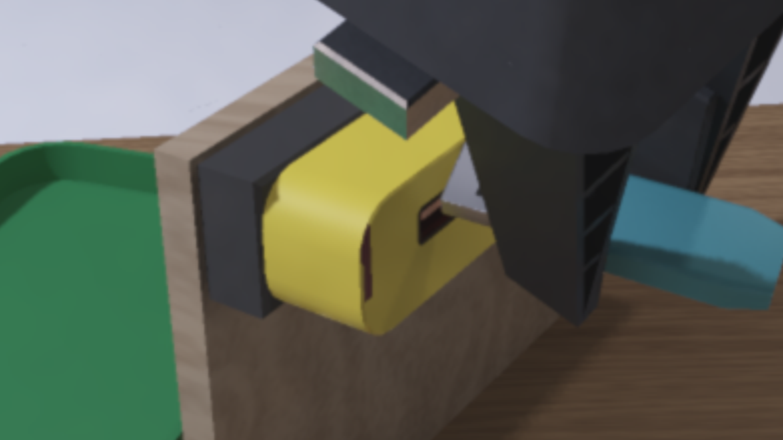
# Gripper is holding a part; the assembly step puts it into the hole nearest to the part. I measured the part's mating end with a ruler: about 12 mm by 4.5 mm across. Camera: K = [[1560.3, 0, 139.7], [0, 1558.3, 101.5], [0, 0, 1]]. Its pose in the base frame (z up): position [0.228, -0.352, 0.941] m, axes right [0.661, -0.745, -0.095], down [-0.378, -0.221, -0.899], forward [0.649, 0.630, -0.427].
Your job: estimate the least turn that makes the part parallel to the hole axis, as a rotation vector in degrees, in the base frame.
[-9, 0, -13]
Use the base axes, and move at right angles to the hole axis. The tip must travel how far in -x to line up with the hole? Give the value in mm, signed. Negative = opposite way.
-2.2
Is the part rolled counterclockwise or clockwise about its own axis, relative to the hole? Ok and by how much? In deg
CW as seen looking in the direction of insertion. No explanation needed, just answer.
Counterclockwise, 27.4°
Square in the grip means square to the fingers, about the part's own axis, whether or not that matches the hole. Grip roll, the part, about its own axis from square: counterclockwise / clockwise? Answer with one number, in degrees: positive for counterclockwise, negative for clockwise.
6.8
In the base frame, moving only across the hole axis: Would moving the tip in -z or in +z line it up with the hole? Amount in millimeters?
-z, 8.5 mm
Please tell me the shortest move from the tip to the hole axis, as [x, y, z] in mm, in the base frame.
[2.2, 0.0, -8.5]
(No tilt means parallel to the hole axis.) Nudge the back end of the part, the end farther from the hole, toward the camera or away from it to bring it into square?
Toward the camera
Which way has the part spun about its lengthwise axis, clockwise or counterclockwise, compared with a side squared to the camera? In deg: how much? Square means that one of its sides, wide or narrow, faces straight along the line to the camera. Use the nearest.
Clockwise, 29.9°
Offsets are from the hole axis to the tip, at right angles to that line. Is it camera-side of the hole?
Yes.
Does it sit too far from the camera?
No.
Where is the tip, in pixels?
[453, 175]
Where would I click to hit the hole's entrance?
[441, 210]
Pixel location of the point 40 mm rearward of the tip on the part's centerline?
[711, 250]
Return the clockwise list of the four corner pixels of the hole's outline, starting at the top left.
[420, 212], [462, 180], [462, 207], [420, 241]
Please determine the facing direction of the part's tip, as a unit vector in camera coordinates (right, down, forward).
[-0.88, -0.26, 0.40]
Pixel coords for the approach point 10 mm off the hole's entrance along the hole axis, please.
[496, 226]
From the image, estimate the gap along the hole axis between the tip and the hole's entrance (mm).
3.7 mm
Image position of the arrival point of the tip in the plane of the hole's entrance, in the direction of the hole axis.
[433, 169]
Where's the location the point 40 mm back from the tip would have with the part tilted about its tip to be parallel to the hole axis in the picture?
[697, 245]
